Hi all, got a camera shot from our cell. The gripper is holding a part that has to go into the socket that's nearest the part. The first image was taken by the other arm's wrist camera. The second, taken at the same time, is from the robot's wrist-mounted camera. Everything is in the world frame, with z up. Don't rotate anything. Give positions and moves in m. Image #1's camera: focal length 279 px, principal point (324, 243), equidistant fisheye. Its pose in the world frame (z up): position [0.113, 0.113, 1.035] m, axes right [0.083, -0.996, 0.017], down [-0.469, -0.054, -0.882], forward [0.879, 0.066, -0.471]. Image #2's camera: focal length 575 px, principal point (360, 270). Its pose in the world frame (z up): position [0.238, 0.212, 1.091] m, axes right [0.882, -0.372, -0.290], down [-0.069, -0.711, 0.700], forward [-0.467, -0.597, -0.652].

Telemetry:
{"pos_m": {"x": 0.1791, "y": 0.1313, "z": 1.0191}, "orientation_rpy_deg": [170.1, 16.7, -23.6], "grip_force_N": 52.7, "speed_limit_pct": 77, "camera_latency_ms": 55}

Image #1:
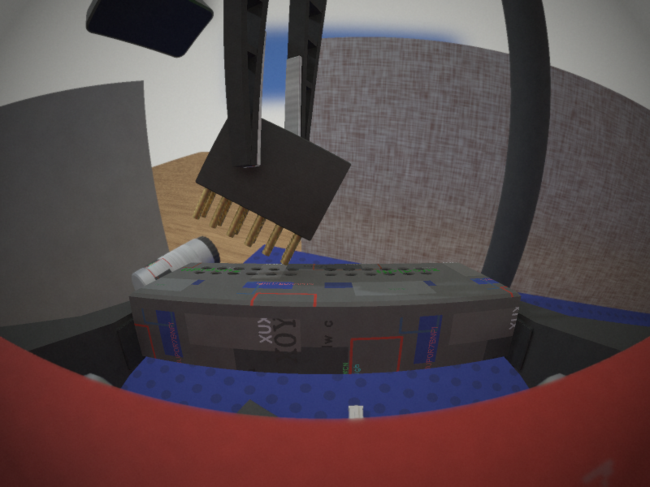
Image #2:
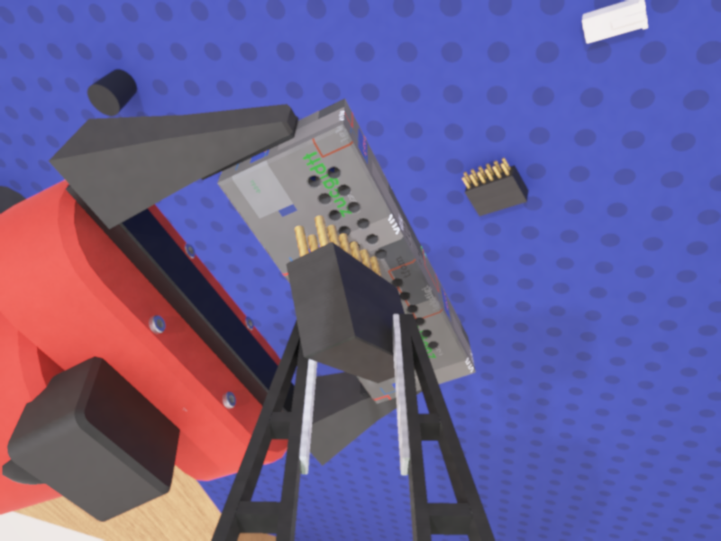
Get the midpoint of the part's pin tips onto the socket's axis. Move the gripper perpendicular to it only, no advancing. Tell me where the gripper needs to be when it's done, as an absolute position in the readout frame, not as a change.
{"x": 0.1814, "y": 0.1313, "z": 1.0183}

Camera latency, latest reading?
55 ms
